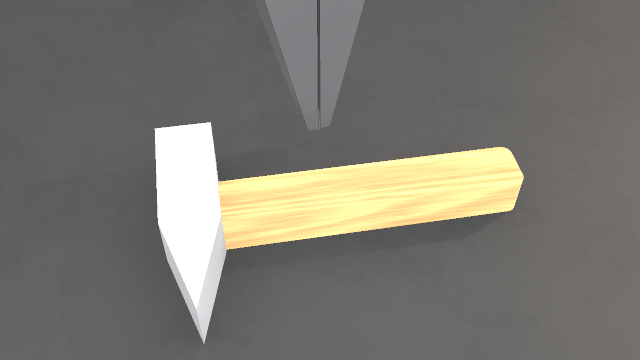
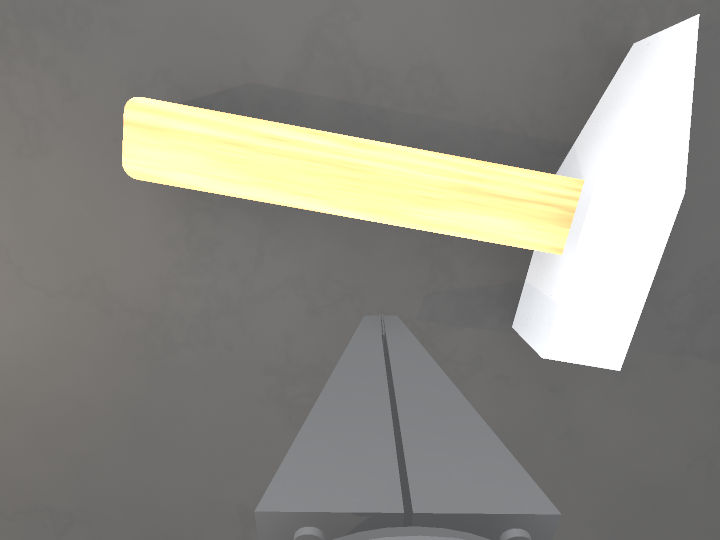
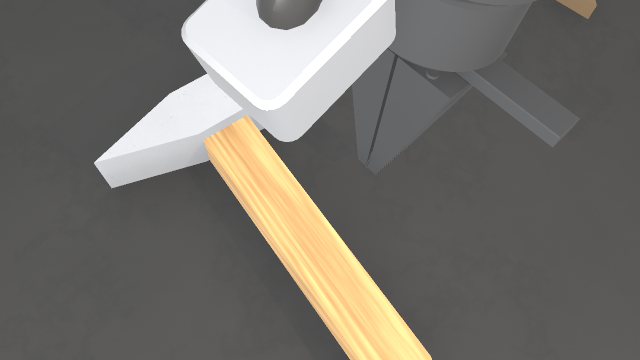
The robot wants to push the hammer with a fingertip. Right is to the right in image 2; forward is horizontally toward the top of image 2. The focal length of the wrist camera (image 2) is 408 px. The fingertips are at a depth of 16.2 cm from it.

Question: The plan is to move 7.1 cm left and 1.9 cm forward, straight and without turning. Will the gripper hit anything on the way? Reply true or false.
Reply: false
